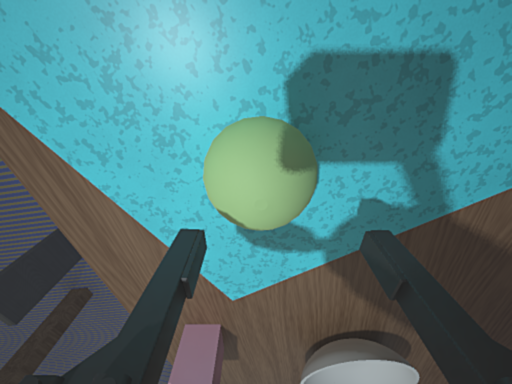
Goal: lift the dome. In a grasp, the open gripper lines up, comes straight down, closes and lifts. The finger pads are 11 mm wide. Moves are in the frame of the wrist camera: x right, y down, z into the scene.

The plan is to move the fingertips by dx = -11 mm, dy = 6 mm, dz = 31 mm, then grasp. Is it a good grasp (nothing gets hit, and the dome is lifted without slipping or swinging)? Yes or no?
No

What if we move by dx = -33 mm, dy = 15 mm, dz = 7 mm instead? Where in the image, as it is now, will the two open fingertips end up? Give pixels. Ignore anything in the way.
(138, 266) and (281, 267)

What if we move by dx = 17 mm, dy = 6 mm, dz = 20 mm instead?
(247, 240) and (373, 241)

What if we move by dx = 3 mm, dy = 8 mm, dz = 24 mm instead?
(222, 242) and (344, 242)

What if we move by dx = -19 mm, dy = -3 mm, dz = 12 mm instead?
(173, 226) and (308, 227)

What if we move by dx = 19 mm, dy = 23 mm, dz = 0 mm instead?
(250, 291) and (405, 292)

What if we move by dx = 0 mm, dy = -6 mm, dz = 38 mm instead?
(221, 214) and (329, 214)

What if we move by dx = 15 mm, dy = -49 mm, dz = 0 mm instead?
(240, 123) and (395, 124)
